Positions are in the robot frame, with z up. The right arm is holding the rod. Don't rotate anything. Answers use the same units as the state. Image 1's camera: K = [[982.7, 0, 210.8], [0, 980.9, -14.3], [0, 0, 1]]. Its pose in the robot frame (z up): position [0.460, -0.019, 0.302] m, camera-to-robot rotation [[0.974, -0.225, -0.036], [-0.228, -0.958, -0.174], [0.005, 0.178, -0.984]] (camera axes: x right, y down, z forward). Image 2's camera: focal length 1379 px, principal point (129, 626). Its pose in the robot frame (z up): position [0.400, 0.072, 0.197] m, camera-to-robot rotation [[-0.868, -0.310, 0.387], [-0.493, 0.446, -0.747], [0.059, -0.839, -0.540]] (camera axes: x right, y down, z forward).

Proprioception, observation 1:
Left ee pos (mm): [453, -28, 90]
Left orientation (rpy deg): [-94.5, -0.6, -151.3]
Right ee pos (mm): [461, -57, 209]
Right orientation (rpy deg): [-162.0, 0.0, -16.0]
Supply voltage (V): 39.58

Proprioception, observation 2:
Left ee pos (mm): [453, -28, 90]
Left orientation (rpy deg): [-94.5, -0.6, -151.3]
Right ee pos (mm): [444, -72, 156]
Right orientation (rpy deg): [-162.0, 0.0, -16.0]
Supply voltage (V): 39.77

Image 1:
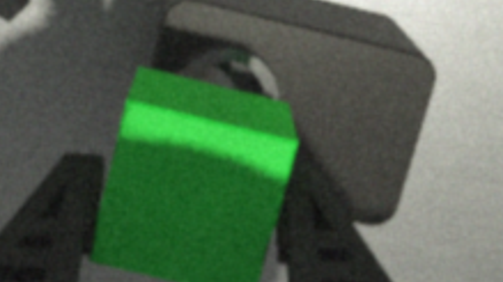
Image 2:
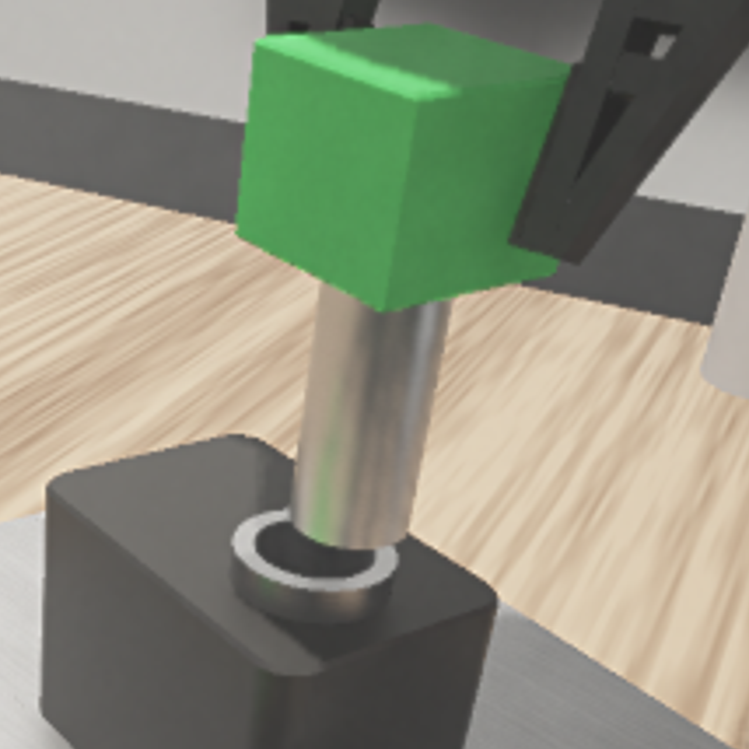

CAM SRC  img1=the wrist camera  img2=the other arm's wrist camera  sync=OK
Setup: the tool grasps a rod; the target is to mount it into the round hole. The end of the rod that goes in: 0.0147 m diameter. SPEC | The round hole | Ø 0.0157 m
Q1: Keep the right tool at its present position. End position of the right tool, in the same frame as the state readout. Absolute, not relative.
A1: [444, -72, 156]
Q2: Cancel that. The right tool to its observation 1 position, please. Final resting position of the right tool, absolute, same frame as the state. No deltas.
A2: [461, -57, 209]
